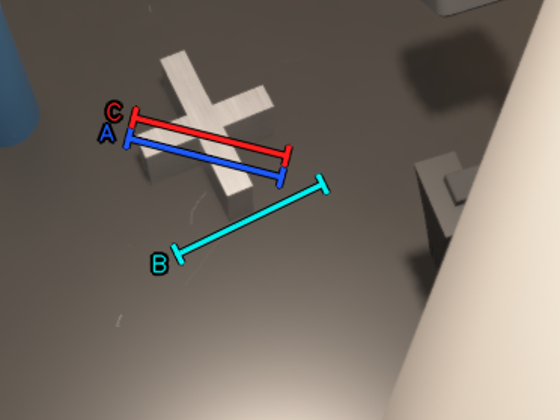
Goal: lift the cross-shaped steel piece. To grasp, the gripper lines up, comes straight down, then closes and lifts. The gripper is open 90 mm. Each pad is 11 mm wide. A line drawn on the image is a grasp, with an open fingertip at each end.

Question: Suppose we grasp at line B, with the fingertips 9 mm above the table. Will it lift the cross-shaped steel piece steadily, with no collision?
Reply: No
